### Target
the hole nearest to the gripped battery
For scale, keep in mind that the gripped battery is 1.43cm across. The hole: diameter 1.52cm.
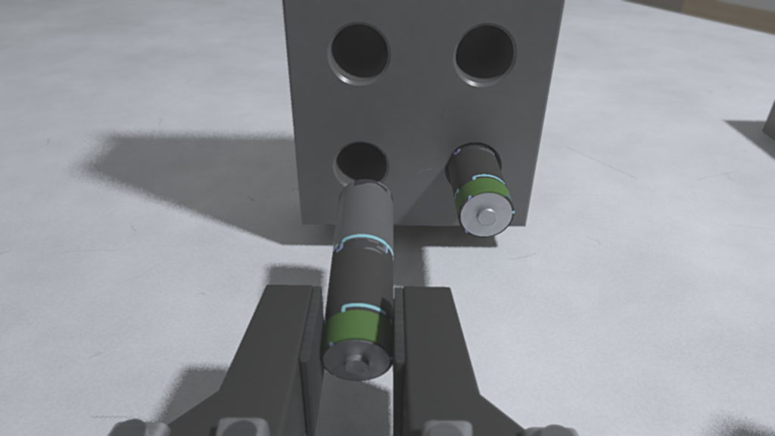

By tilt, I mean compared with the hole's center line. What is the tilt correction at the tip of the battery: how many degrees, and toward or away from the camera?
8° away from the camera
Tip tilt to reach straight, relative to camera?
8° away from the camera.
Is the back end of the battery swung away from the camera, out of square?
Yes
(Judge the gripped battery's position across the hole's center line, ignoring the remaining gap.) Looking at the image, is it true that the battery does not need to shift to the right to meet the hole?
Yes
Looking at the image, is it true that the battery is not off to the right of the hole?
No
